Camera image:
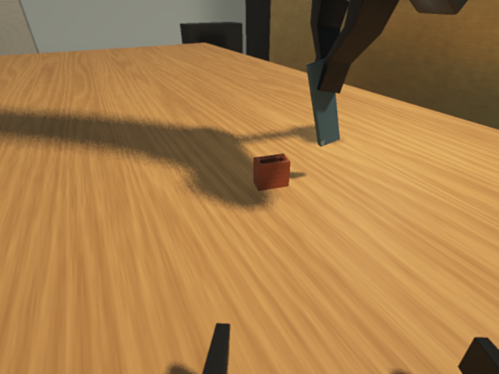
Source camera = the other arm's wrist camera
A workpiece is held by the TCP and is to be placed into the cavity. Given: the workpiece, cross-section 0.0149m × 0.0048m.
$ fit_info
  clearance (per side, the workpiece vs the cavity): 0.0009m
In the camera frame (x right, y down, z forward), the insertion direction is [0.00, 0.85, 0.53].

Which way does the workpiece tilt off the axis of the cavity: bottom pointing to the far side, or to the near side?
Far side
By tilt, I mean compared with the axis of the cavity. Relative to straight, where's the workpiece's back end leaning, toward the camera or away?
It's leaning toward the camera.
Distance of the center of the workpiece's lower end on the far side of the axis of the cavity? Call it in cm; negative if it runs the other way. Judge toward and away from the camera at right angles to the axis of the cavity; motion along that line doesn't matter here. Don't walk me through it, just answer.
1.19
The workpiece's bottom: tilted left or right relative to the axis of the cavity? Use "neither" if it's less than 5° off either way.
Right
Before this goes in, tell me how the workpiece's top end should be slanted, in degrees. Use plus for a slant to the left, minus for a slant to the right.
-13.6°
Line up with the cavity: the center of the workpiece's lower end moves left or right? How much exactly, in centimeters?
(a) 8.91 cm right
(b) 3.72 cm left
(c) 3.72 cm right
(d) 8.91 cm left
b
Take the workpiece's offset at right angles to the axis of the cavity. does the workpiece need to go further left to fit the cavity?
yes
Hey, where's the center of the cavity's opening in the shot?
(271, 159)
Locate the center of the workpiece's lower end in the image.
(328, 142)
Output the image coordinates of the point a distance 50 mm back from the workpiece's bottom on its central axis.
(319, 68)
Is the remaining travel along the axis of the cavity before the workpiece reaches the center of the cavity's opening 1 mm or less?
No
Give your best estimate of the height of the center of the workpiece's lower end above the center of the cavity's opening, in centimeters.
1.02 cm
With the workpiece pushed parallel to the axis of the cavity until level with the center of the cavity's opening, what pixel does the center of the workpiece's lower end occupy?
(326, 155)
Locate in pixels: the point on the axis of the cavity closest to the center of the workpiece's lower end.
(272, 145)
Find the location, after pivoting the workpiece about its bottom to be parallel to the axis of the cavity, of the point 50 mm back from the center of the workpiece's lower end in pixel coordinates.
(340, 63)
